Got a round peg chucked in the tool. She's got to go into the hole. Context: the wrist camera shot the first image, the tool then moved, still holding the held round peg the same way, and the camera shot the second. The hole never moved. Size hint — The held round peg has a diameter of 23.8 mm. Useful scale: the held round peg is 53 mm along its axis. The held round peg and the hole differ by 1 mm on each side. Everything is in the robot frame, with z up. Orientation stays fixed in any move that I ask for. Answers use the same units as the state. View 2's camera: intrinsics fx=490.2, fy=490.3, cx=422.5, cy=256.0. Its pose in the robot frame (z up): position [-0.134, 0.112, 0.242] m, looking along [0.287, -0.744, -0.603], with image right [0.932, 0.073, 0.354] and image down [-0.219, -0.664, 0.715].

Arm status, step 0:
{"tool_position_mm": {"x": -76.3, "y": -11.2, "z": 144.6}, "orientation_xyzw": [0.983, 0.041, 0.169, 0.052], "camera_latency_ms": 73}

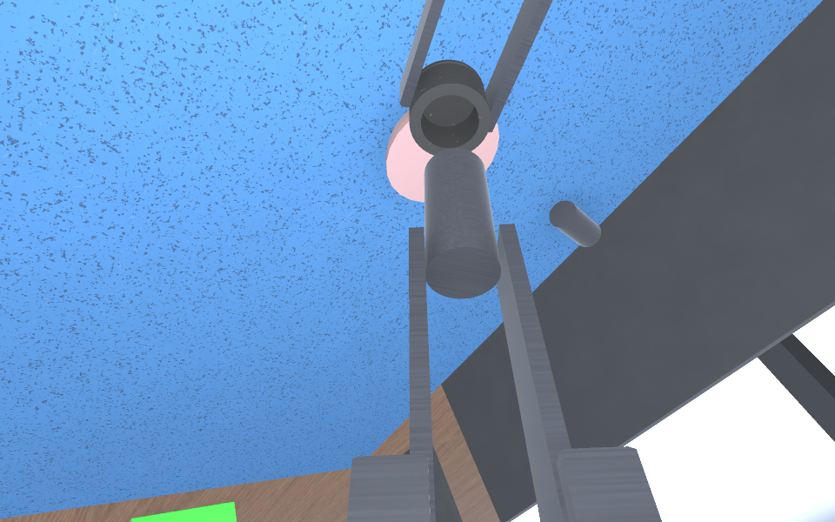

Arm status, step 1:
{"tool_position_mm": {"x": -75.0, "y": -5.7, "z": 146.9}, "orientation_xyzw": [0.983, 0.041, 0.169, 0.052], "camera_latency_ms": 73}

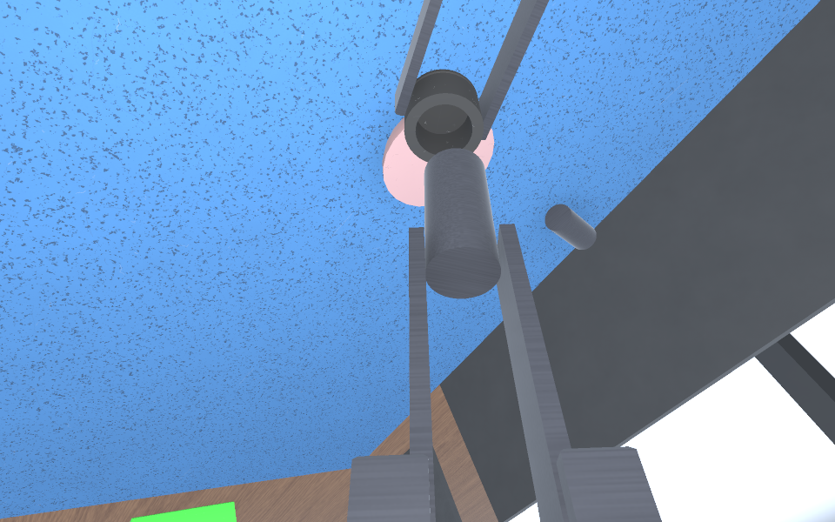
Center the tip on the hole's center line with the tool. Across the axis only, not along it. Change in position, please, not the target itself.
{"x": -1.7, "y": -4.0, "z": -0.3}
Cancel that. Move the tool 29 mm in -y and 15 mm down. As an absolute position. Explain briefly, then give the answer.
Now at {"x": -75.0, "y": -5.7, "z": 146.9}
Move by {"x": 0.0, "y": -29.0, "z": -15.0}
x: -75.0 + 0.0 = -75.0
y: -5.7 - 29.0 = -34.7
z: 146.9 - 15.0 = 131.9
Answer: {"x": -75.0, "y": -34.7, "z": 131.9}
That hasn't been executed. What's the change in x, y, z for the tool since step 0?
{"x": 1.3, "y": 5.5, "z": 2.3}
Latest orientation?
[0.983, 0.041, 0.169, 0.052]
